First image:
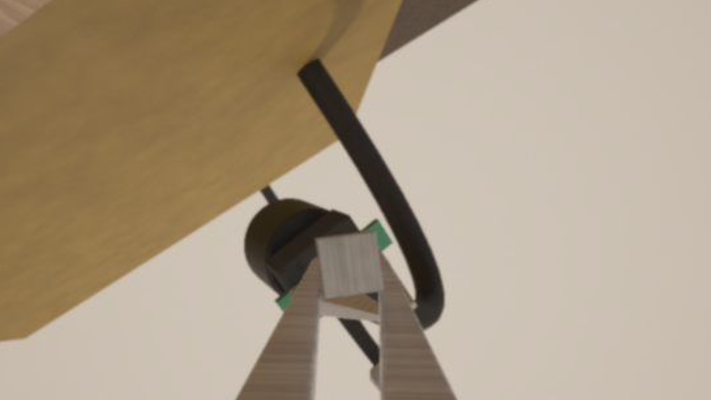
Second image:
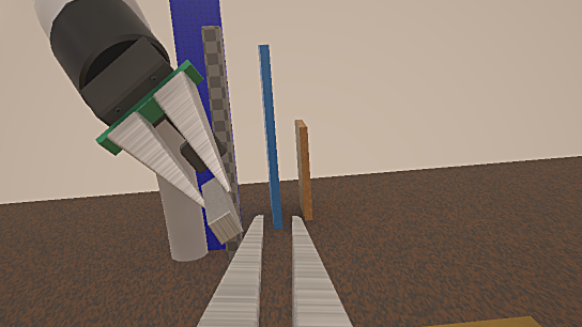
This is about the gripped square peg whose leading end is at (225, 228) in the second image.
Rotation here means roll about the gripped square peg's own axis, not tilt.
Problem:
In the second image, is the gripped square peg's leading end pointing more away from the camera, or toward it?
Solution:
Toward
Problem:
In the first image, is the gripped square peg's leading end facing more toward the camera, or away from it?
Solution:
Away
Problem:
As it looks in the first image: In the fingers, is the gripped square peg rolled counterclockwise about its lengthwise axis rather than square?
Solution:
Yes
